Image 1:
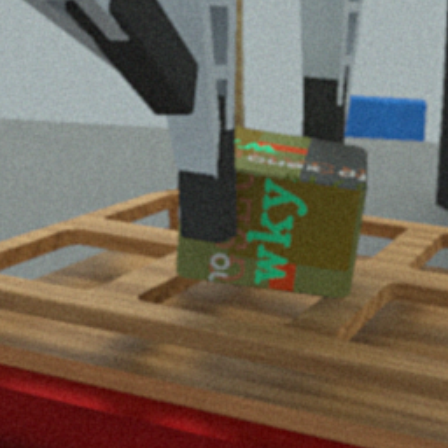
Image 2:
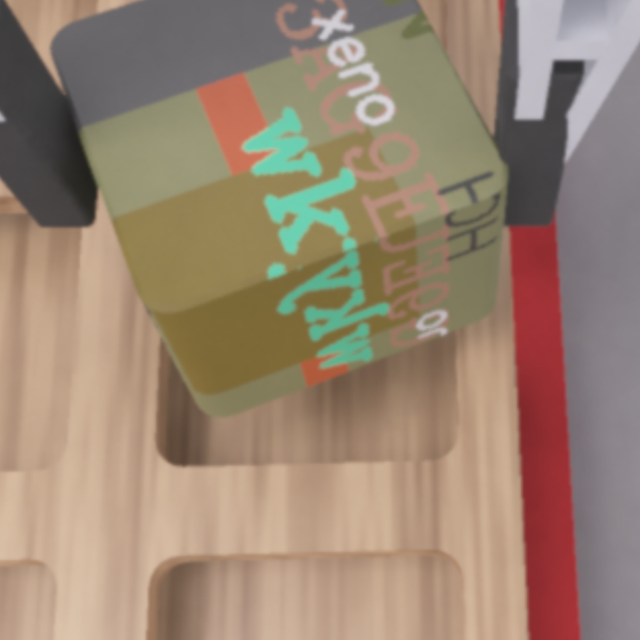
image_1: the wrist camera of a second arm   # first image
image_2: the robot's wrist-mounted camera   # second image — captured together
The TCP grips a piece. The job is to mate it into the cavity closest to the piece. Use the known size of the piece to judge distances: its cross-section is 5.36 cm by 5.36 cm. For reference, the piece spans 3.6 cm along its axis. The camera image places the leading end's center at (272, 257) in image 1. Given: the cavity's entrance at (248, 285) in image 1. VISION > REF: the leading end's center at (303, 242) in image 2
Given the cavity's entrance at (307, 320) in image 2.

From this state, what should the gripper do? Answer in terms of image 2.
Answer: Swing the piece's top 2° to the left and 7° nearer to the camera, pivoting on its leading end. Turn it 22° clockwise, as seen from its top. Shift the piece 3.6 mm to the left and 9.1 mm nearer to the camera. Then push it straight in.
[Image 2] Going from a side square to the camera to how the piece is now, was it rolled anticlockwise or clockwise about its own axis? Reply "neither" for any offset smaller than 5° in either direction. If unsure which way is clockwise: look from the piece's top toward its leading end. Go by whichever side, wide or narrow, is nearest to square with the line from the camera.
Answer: anticlockwise
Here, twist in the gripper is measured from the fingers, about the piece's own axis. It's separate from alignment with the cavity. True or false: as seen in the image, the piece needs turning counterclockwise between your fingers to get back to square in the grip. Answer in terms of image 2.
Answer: False
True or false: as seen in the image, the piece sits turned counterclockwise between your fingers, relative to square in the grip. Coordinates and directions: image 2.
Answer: True
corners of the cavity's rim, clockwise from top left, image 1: (130, 299), (222, 252), (351, 274), (282, 328)
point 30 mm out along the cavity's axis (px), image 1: (247, 201)
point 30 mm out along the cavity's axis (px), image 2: (282, 250)
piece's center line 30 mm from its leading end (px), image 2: (277, 131)
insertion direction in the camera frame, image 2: [0.02, 0.26, 0.97]
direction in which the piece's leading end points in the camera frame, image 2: [0.02, 0.38, 0.93]
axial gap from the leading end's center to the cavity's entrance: 12.2 mm
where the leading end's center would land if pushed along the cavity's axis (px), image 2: (311, 271)
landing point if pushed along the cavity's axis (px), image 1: (272, 291)
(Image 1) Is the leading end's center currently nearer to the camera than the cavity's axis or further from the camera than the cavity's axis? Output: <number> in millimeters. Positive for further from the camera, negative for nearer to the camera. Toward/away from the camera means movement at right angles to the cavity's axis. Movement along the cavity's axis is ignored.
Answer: -5.4
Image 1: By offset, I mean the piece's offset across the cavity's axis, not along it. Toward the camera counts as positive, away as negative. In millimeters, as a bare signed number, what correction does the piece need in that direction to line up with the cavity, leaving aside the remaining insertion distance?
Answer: -5.4
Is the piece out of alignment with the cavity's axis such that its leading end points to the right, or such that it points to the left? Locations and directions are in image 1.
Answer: left
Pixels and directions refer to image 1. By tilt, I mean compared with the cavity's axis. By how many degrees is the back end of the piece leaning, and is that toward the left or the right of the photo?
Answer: 6°, toward the right.
